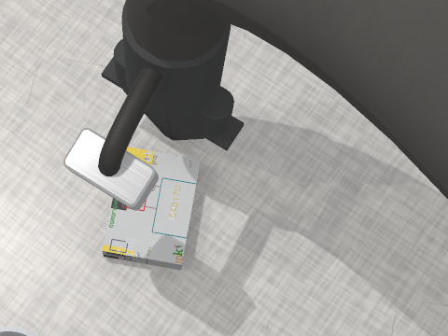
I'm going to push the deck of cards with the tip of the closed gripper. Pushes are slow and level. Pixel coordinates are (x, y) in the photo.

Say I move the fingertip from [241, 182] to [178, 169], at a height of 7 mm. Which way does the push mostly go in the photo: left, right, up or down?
left

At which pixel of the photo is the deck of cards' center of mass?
[152, 207]

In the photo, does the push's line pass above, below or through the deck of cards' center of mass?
Above it

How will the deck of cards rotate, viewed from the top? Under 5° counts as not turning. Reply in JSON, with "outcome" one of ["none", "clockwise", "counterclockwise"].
{"outcome": "counterclockwise"}
